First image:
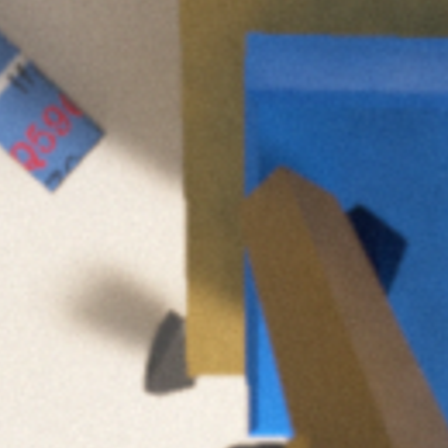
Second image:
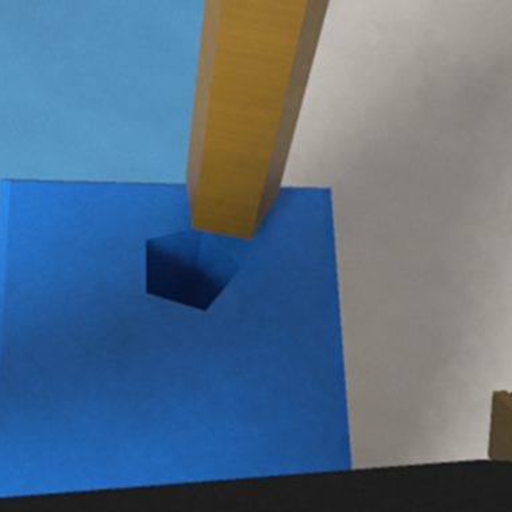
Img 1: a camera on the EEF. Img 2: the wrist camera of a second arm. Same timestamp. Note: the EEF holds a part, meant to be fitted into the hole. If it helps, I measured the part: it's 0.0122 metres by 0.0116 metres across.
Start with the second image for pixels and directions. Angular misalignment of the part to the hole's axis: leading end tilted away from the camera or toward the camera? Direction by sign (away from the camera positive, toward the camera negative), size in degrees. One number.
4
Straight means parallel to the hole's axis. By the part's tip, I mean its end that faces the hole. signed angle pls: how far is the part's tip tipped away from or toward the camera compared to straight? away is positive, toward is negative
+4°
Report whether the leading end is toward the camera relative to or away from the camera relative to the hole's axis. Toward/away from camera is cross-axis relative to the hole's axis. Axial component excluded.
Away
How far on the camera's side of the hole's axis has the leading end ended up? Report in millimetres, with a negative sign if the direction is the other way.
-10
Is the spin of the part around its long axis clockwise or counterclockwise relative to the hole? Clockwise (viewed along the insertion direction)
Counterclockwise
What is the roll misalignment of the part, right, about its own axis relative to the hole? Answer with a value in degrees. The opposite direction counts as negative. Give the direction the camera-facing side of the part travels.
7
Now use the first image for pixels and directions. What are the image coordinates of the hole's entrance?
(357, 256)
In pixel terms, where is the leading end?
(287, 217)
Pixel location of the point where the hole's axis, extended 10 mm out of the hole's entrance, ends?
(363, 278)
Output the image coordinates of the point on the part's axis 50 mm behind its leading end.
(338, 360)
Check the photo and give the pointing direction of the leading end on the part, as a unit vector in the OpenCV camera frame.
[-0.13, -0.47, 0.87]
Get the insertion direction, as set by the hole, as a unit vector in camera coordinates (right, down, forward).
[-0.06, -0.46, 0.89]
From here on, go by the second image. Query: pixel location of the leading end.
(228, 199)
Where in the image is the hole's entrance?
(188, 267)
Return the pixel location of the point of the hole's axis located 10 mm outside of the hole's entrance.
(195, 218)
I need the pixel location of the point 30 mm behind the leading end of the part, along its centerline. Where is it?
(260, 25)
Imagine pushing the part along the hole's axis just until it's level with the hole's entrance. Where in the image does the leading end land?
(226, 209)
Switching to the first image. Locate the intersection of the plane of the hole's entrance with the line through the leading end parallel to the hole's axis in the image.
(286, 213)
